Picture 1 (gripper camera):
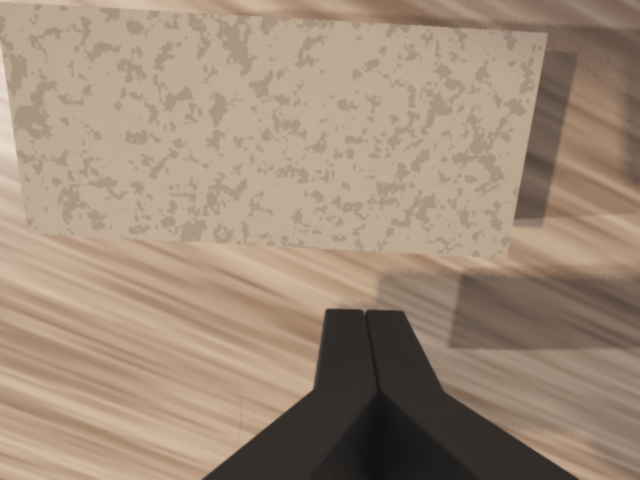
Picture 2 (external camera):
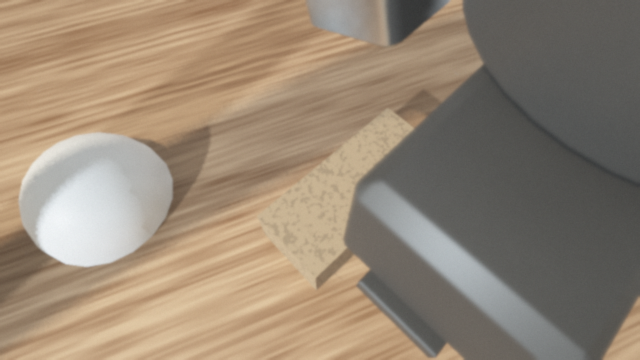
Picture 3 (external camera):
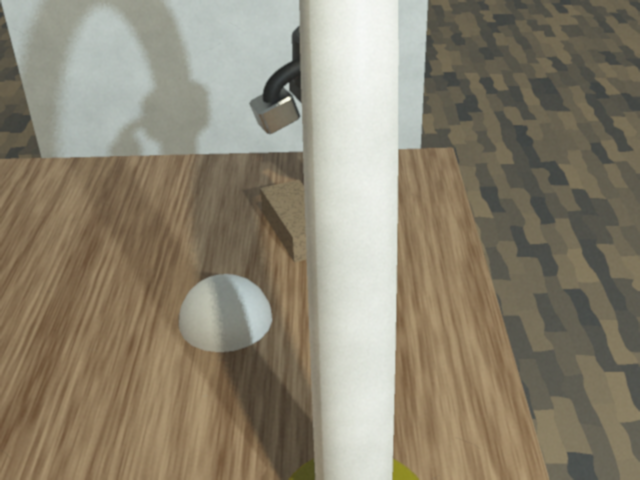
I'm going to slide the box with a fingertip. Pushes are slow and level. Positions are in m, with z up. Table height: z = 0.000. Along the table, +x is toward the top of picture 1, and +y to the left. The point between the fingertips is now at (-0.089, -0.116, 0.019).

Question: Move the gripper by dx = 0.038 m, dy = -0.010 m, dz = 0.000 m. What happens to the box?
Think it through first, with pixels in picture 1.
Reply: The push goes from (361, 355) to (420, 178).
In picture 1, it goes mostly up.
The center of mass is at (277, 134).
The push's line passes right of the center of mass.
Pushing up, right of the center of mass, turns it counterclockwise.
Answer: It slides, and turns counterclockwise by about 25° (seen from above).

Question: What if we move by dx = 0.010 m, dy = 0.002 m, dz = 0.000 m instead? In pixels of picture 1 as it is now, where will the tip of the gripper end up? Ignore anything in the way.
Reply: (354, 313)

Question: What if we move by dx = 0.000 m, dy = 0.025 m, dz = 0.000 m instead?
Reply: (246, 354)
